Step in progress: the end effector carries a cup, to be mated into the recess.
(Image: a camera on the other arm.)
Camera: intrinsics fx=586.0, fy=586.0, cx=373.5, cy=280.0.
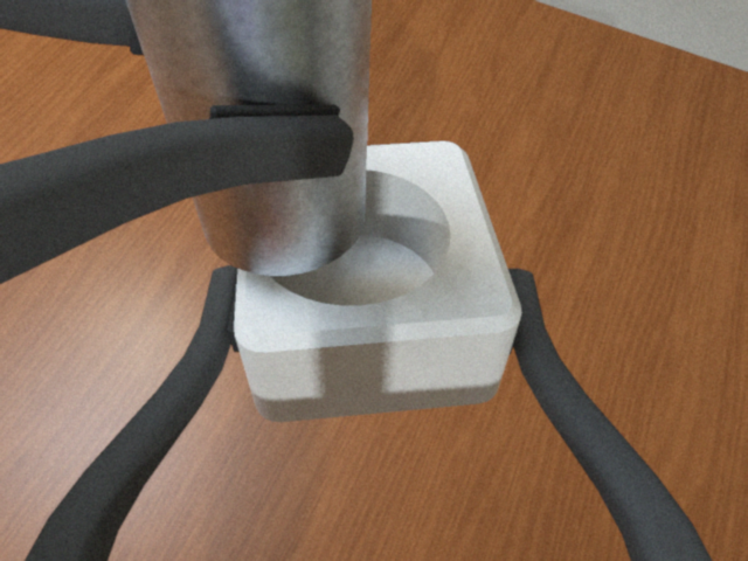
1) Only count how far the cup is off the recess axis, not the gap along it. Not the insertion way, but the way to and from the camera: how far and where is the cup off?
0.8 mm too close to the camera

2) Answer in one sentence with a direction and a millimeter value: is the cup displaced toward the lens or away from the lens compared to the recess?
It is displaced 0.8 mm toward the lens.

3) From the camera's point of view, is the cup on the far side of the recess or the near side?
The near side

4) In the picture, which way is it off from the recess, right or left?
left

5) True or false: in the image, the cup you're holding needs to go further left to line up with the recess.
False

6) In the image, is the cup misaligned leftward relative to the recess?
Yes
